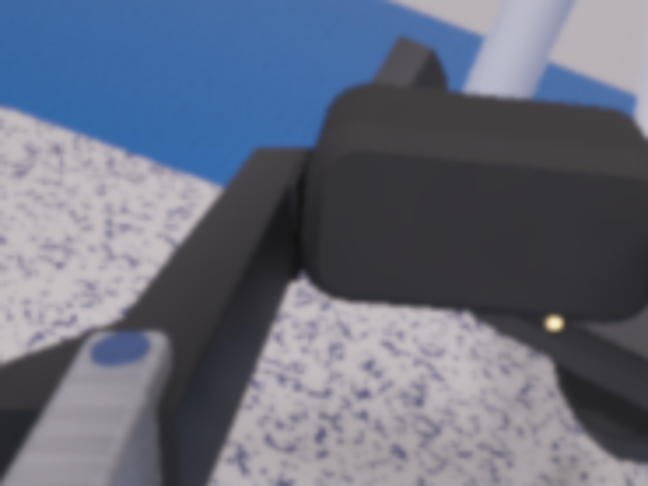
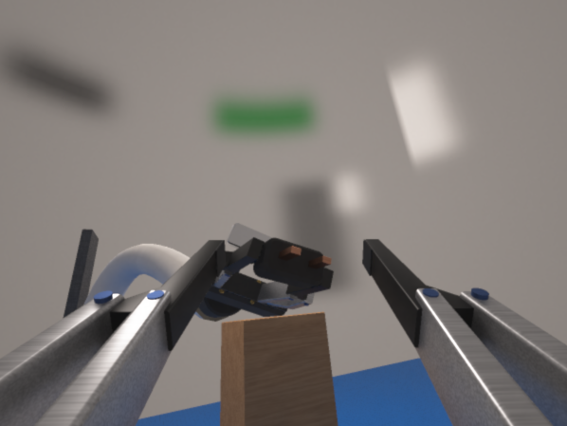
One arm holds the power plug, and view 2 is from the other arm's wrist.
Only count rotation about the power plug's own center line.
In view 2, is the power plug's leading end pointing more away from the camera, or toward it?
Toward
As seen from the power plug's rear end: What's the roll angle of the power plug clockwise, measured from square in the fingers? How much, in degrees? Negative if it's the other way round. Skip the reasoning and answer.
7
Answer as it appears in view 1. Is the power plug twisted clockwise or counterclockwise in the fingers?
Clockwise
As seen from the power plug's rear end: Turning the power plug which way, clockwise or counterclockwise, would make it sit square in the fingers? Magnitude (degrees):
Counterclockwise, 7 degrees
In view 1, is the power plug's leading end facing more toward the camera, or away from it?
Away
